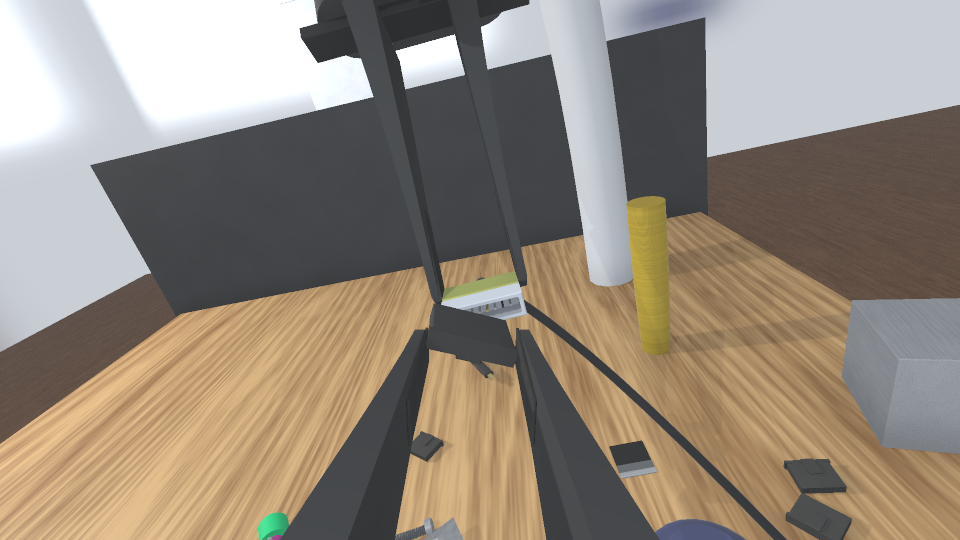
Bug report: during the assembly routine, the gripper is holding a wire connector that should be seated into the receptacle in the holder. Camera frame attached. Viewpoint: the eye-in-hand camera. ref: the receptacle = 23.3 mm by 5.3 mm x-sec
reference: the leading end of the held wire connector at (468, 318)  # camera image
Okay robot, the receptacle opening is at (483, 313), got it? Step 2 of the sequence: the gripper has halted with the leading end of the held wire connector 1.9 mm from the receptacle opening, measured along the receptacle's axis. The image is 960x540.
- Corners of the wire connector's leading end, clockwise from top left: (433, 302), (506, 320), (501, 334), (429, 317)
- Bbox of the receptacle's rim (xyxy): [445, 296, 522, 329]
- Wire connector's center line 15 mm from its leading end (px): (471, 341)
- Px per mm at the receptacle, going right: 3.2
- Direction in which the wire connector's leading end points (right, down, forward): [-0.09, -0.30, 0.95]
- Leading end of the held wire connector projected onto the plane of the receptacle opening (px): (468, 316)
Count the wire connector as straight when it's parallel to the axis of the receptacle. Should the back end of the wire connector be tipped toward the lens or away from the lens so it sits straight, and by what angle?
Toward the lens, 1.6°
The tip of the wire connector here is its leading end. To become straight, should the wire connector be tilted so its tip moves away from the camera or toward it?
It should be tilted so its tip moves away from the camera.
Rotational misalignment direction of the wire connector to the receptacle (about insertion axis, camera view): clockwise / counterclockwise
clockwise
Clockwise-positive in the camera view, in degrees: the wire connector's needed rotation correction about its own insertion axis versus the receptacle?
-31.0°
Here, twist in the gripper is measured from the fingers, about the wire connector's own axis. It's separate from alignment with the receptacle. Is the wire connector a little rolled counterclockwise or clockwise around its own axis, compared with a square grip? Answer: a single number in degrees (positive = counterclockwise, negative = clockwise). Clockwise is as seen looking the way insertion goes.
-15.9
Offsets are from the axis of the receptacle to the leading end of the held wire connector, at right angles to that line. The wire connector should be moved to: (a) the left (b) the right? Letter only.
b
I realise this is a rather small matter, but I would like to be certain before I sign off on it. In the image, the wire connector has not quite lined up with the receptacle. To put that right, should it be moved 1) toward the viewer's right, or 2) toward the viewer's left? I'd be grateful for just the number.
1
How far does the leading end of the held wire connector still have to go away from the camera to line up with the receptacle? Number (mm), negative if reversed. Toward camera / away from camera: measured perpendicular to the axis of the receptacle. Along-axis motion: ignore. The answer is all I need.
-0.9
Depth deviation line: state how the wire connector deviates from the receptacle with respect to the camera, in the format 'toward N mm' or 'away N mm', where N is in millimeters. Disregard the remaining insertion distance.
away 0.9 mm
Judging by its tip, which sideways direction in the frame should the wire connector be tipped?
Right
